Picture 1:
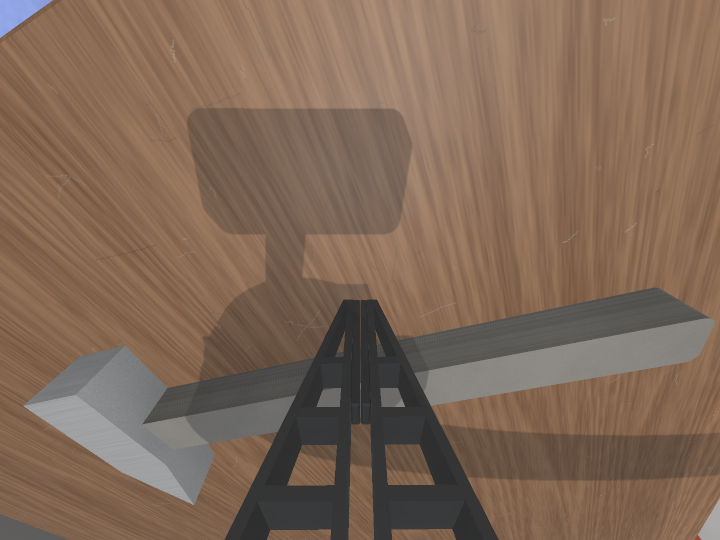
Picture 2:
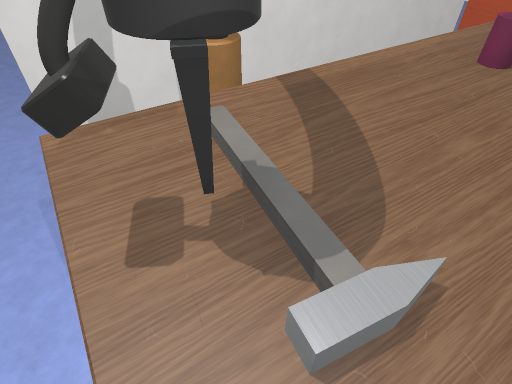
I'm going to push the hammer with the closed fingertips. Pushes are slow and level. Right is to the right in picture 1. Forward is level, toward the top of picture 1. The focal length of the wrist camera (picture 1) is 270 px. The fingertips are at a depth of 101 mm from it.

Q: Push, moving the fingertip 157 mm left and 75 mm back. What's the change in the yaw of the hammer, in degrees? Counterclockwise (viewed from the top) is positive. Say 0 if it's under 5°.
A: 48

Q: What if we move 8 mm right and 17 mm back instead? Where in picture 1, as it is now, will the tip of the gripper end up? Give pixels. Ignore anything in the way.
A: [379, 341]

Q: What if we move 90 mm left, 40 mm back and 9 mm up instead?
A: [145, 397]

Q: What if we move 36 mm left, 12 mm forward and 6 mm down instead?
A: [262, 271]
